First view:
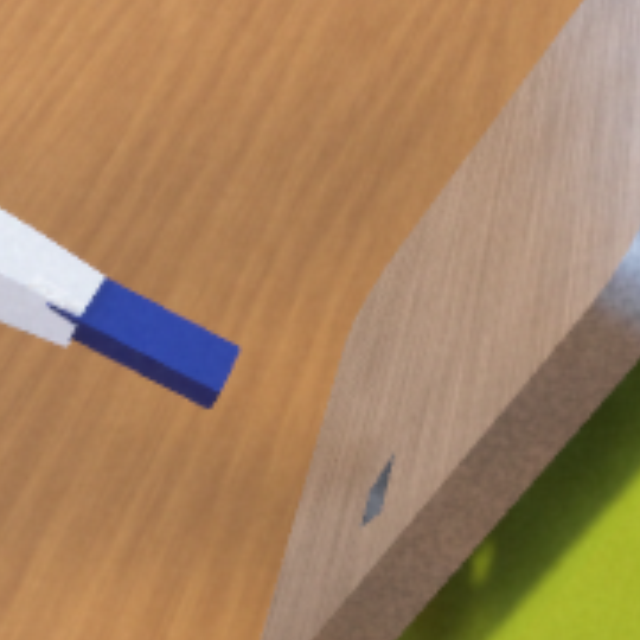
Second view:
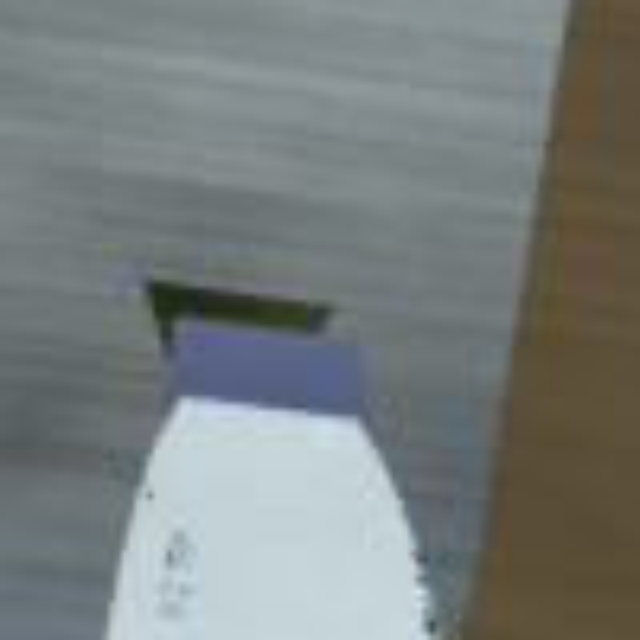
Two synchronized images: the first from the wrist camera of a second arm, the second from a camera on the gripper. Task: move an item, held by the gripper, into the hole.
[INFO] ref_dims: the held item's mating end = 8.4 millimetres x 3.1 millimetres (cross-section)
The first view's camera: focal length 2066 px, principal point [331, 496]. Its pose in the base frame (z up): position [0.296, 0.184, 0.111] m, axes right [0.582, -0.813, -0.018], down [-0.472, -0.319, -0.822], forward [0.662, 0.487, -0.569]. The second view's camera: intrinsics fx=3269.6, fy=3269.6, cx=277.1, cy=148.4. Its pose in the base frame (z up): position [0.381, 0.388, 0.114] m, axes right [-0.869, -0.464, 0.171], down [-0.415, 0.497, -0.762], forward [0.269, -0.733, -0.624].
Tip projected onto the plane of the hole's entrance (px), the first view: [387, 481]
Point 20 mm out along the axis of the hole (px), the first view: [189, 382]
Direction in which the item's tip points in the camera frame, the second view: [-0.01, -0.22, 0.98]
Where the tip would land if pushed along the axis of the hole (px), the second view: [238, 296]

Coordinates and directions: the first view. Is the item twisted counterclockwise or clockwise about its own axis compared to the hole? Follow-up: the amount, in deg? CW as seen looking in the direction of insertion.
1° counterclockwise
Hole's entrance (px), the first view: [376, 495]
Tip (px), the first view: [224, 383]

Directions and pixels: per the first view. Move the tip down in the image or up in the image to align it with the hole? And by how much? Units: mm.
1.6 mm down
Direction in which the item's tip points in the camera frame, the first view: [0.88, 0.46, 0.09]

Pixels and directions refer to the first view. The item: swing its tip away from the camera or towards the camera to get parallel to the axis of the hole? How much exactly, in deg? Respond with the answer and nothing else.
6° away

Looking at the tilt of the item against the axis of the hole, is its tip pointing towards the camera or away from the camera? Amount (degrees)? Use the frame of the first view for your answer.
6° towards
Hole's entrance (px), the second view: [233, 332]

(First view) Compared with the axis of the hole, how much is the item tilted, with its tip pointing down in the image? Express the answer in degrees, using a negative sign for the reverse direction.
-4

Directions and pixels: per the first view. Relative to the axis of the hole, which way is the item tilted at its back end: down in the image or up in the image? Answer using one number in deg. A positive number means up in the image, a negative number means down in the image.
-4
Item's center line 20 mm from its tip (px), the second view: [263, 503]

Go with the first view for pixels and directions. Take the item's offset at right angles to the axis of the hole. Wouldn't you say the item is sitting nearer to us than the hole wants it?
Yes

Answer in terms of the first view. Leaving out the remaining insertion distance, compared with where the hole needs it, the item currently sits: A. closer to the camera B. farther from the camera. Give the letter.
A
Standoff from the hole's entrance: 17.4 mm
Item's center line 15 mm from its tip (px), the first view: [73, 305]
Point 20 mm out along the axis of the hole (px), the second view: [261, 411]
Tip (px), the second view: [262, 359]
